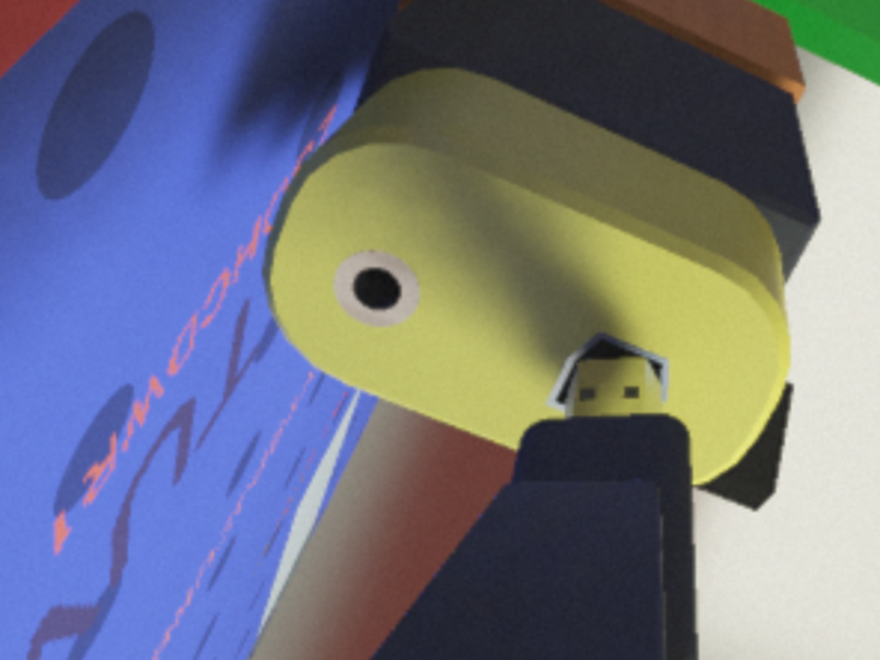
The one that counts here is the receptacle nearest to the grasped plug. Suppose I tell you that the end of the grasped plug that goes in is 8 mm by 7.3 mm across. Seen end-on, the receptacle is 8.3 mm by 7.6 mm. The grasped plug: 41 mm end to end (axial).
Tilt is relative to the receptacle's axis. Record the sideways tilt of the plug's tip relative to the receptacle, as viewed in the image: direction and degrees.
Left, 2°
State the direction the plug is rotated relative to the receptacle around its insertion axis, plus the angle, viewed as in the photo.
counterclockwise, 27°
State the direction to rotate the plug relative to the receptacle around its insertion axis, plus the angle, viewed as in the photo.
clockwise, 27°
